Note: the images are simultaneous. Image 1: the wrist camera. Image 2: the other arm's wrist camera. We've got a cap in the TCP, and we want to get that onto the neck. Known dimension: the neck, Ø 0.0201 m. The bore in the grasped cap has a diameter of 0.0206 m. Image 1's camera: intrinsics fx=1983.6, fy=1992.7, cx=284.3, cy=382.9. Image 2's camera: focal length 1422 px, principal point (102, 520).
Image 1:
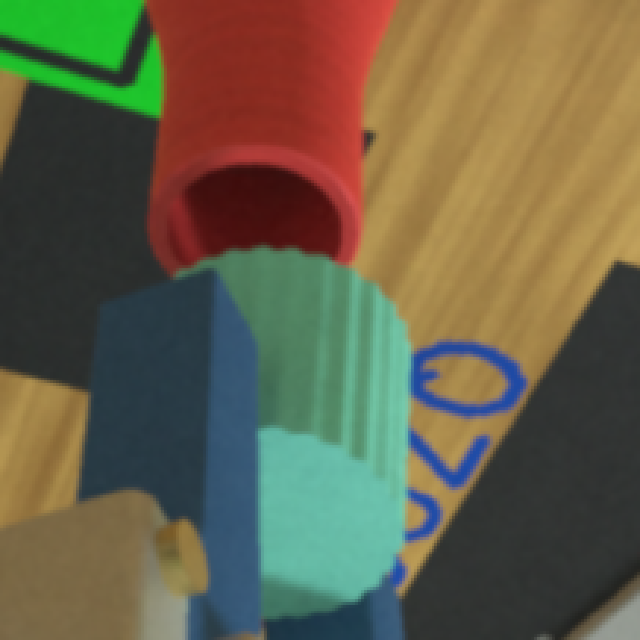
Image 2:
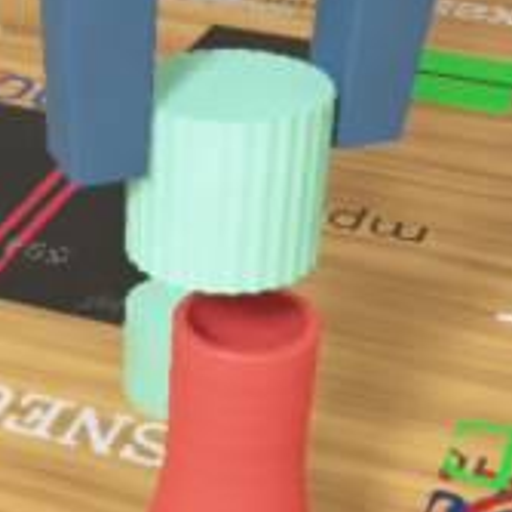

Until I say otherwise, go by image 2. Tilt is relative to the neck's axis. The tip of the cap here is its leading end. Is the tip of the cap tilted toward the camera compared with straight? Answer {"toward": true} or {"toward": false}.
{"toward": true}

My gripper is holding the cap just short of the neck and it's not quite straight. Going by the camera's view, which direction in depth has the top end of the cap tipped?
Away from the camera

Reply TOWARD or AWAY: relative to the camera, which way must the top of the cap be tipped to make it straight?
TOWARD

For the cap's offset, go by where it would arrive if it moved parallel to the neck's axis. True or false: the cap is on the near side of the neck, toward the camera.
True

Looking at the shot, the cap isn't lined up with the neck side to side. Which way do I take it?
Right

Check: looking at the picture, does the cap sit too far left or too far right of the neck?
Too far left

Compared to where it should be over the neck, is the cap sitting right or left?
left
